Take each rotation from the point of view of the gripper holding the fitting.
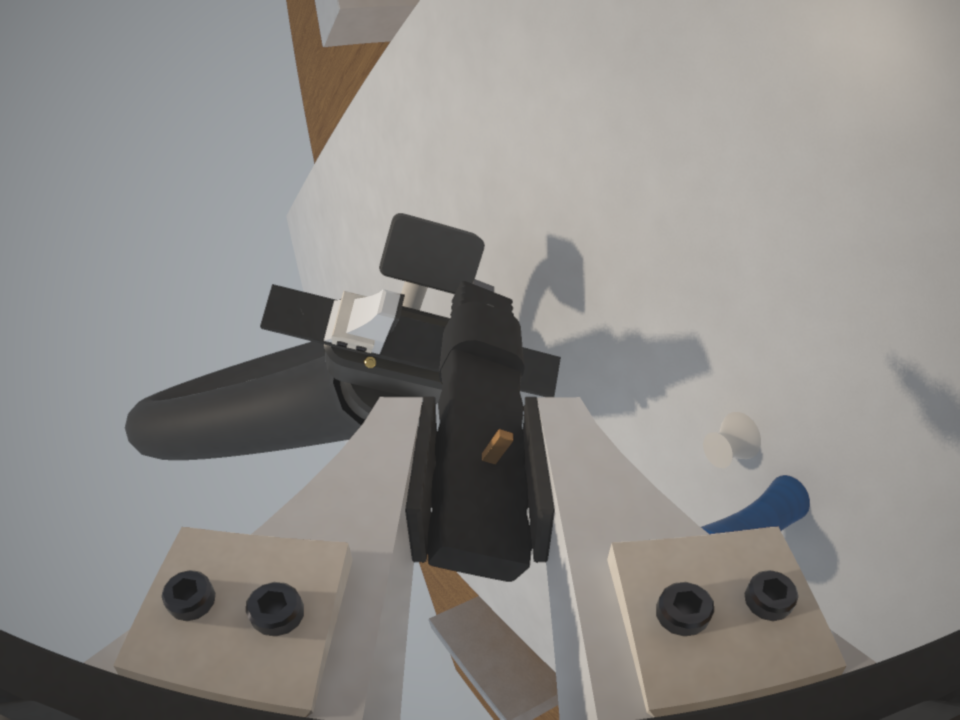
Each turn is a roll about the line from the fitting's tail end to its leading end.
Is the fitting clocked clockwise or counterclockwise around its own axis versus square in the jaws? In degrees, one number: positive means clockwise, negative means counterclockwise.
+24
